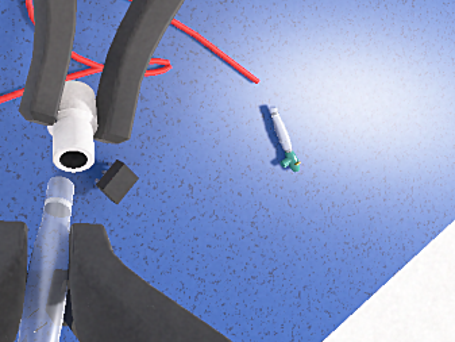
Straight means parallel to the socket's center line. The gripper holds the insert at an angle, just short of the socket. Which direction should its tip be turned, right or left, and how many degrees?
Left, 8 degrees
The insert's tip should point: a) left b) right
a
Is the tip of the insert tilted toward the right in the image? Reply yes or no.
yes
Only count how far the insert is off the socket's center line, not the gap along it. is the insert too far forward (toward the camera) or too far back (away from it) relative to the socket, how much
too far forward, 1 mm
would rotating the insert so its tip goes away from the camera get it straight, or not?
yes
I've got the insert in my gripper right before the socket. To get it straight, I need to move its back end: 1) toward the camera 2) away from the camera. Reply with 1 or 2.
1
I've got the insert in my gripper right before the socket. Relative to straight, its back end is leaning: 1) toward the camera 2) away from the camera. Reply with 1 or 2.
2
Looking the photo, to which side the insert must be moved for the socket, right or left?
Right
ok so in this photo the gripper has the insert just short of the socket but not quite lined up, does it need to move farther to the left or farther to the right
farther to the right
